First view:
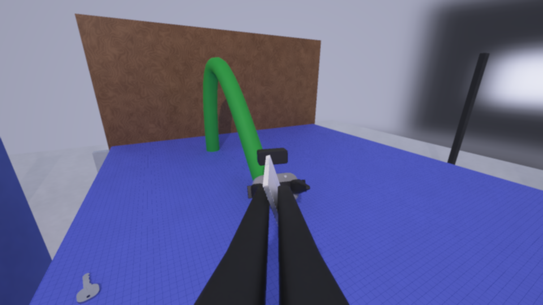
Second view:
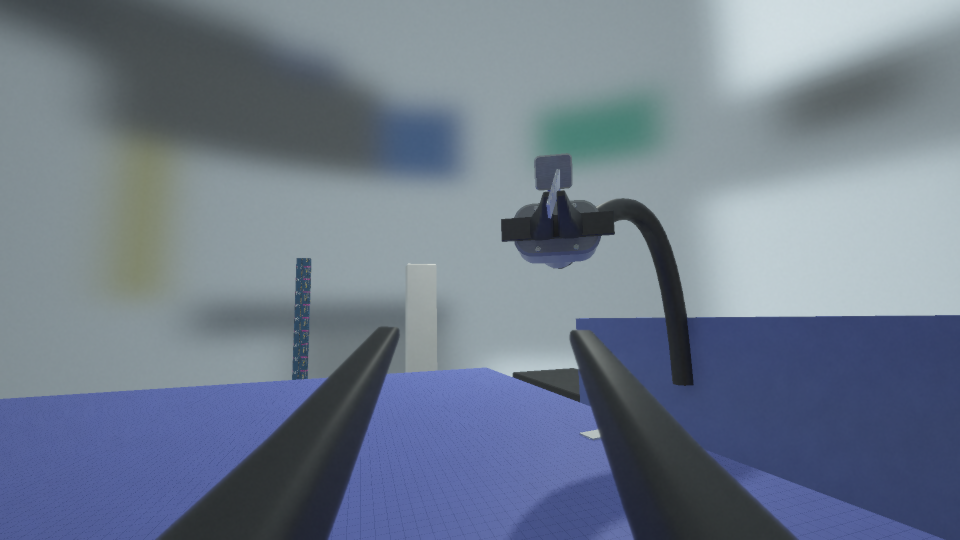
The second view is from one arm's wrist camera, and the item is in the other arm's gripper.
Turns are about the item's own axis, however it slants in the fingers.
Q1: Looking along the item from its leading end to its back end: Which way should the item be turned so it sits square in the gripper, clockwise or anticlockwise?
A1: Anticlockwise

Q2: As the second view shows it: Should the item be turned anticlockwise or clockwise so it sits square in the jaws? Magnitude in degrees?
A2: 18° anticlockwise

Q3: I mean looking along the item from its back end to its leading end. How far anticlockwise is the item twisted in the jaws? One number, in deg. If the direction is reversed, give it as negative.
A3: 18

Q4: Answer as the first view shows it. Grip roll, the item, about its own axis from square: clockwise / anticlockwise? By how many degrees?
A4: 18° anticlockwise
